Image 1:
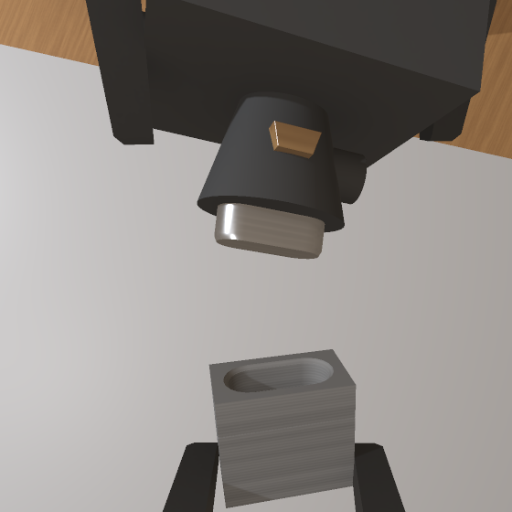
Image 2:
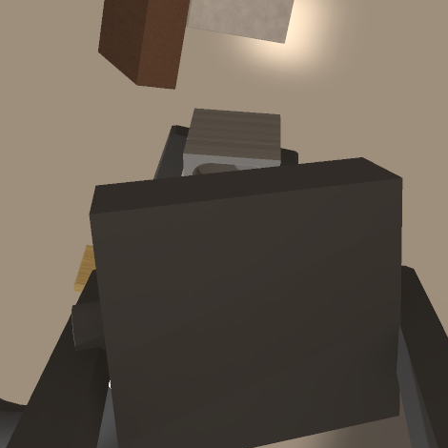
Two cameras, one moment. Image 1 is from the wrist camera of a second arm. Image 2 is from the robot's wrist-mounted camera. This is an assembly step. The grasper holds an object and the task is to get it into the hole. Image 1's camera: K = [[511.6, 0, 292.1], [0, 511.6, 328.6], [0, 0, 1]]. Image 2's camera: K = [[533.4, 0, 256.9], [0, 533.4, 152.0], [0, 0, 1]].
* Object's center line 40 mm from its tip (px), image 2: x=261, y=324
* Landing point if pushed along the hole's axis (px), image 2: x=229, y=174
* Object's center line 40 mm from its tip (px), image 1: x=293, y=30
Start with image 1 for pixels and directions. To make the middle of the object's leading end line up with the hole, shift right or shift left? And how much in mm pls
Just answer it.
Right, 0.9 mm
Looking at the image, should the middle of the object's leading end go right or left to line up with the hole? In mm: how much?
Right, 0.9 mm
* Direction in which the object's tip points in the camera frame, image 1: [-0.11, 0.99, -0.03]
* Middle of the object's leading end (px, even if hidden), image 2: x=221, y=237
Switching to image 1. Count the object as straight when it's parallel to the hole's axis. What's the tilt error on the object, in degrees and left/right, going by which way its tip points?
9.5° left
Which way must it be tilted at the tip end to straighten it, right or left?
right
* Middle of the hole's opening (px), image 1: x=279, y=374
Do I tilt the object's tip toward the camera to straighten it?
No.
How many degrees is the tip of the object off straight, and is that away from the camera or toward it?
25.5°, toward the camera
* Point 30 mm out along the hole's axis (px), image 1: x=271, y=219
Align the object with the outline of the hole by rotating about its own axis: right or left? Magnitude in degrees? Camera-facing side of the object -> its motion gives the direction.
Left, 4.3°
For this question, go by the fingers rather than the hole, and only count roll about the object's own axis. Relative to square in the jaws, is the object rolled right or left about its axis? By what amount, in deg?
Right, 2.7°
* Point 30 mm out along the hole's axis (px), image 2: x=221, y=260
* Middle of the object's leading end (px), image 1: x=268, y=249
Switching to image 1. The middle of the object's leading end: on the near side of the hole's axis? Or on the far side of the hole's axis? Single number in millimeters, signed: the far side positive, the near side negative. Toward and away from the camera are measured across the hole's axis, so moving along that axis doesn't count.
1.8
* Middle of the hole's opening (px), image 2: x=230, y=179
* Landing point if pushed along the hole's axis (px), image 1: x=274, y=370
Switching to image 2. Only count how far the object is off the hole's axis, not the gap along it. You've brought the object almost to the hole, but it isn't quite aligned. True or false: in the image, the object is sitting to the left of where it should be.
True
